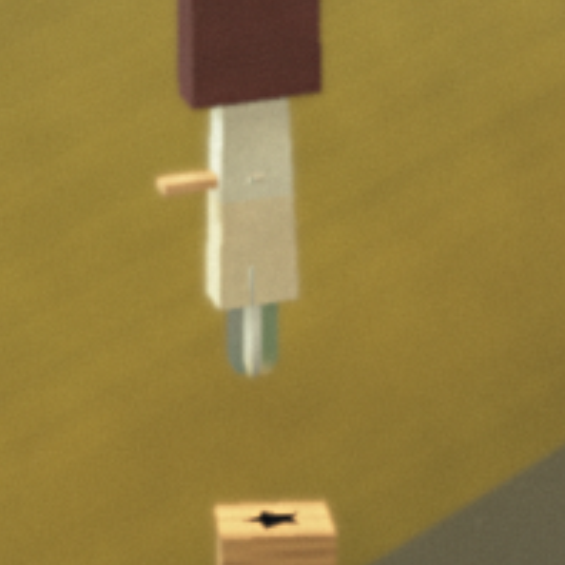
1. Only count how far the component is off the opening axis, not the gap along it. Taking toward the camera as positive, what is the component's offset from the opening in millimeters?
-1.8 mm
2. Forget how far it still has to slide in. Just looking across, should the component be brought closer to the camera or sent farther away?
closer
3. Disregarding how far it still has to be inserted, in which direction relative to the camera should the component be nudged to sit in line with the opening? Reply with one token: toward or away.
toward
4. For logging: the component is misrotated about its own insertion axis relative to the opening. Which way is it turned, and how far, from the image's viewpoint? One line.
counterclockwise 13 degrees
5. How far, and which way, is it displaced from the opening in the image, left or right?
1.3 mm left
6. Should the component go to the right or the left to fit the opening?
It should go to the right.
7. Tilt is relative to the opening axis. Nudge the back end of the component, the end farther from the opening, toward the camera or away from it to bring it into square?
Away from it
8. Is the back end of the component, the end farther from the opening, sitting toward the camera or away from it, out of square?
Toward the camera
